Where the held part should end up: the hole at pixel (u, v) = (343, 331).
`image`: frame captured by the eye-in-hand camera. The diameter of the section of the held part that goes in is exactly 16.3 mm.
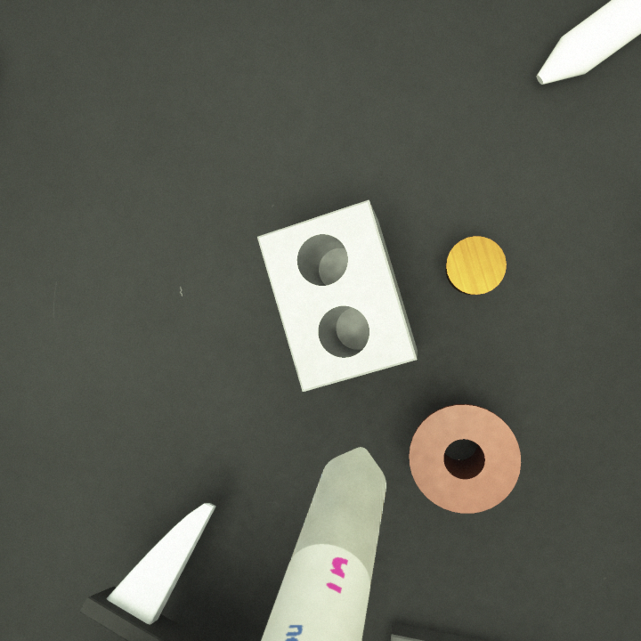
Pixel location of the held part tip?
(361, 453)

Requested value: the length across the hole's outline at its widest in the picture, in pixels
52

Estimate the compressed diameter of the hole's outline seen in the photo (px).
51

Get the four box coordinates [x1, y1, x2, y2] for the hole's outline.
[318, 306, 369, 357]

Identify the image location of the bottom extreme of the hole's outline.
(343, 357)

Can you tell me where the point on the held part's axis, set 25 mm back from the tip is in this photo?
(347, 507)

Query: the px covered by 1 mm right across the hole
3.0

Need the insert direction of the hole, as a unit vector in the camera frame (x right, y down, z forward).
[0.16, -0.01, 0.99]

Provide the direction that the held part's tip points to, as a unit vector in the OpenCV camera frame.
[0.19, -0.29, 0.94]

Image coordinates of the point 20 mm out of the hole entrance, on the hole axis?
(335, 333)

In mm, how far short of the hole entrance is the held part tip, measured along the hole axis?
Can't tell exactly when looking along the axis: probably 34 to 55 mm. A look from the side would help.

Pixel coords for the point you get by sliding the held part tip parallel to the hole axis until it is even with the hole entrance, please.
(371, 427)

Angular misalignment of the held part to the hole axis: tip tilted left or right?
Right

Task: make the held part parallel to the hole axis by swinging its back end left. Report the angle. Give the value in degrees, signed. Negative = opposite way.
-2.2

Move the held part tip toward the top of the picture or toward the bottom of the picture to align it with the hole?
Up

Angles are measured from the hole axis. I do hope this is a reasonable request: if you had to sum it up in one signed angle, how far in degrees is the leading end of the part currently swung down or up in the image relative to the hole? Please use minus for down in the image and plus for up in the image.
+16.0°

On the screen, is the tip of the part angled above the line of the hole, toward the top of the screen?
Yes

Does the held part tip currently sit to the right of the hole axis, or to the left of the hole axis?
Right

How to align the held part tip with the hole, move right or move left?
Left
